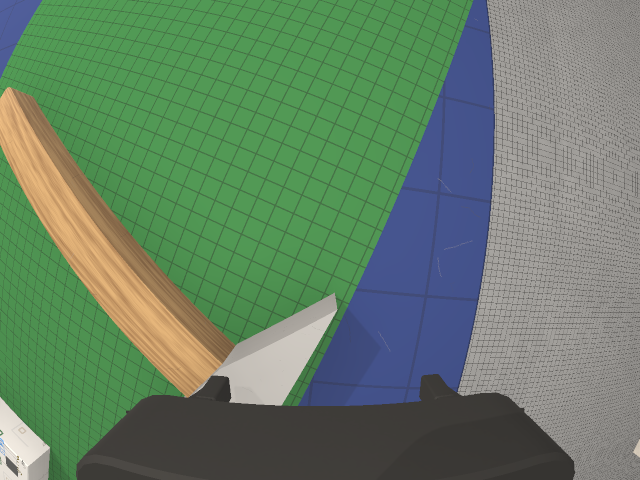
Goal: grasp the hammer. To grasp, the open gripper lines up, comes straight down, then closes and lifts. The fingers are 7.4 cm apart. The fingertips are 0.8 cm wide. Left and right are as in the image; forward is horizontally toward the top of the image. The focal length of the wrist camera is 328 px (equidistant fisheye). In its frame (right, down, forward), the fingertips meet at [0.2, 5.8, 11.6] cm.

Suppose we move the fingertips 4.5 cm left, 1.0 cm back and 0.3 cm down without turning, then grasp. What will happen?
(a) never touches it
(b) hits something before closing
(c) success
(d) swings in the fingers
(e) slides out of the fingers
a

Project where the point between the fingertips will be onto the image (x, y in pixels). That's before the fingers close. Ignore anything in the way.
[215, 401]
